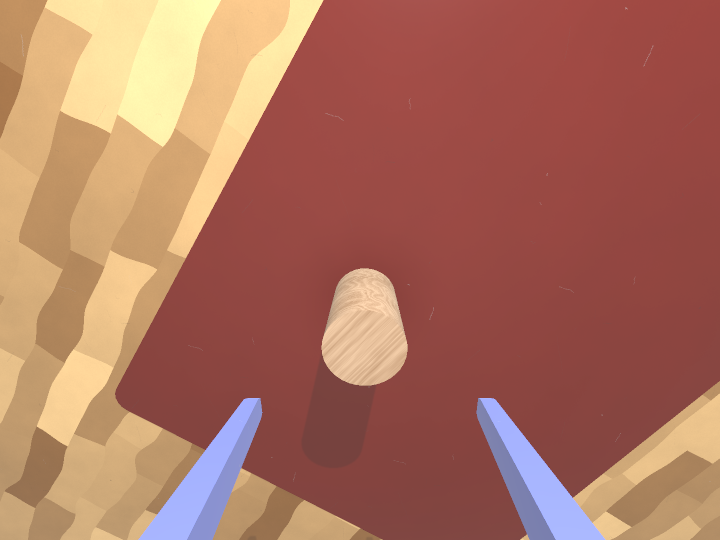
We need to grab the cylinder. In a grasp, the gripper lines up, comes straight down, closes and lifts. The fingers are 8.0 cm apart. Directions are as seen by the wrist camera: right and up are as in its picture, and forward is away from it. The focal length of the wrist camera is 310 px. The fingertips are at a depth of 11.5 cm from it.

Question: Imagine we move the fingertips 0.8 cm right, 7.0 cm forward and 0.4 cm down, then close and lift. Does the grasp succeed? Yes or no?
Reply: No

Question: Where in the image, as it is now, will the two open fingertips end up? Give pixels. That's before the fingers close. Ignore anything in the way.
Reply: (312, 360) and (446, 359)

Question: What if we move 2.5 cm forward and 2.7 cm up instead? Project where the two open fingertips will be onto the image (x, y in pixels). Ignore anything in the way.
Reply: (278, 321) and (456, 320)

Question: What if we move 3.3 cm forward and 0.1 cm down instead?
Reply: (283, 377) and (450, 377)

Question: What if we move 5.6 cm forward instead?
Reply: (293, 361) and (438, 360)

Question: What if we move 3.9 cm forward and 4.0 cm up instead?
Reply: (285, 291) and (447, 290)
